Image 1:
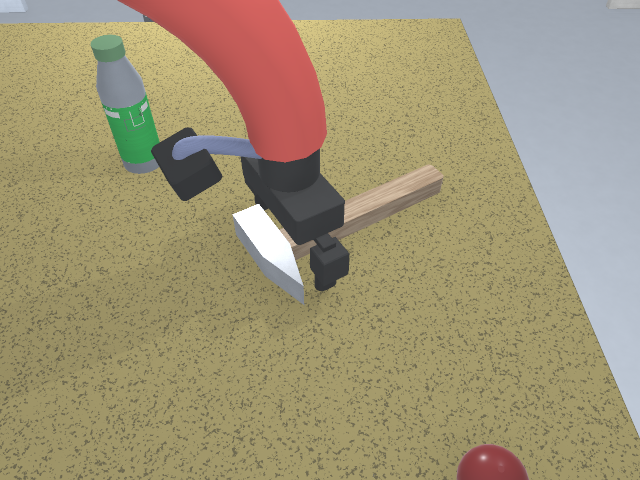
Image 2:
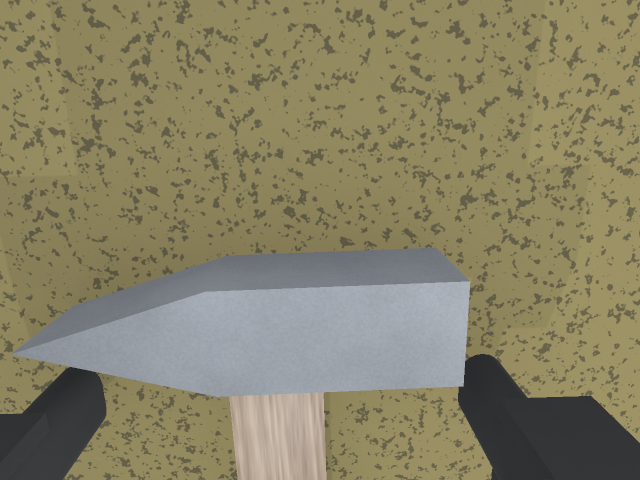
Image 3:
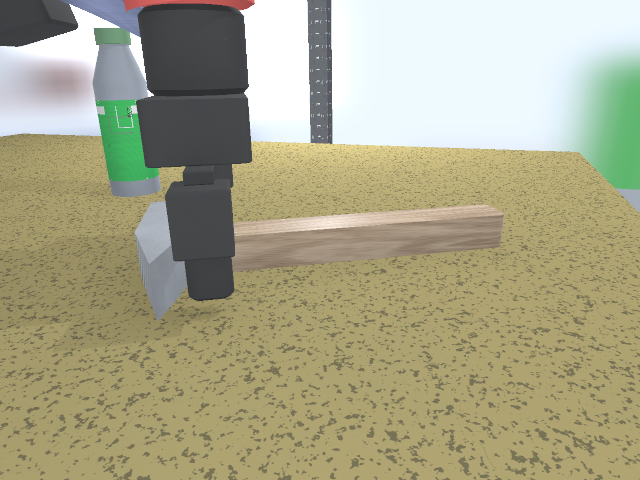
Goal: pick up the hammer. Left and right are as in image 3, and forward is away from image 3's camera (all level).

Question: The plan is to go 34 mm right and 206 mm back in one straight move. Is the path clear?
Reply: No.
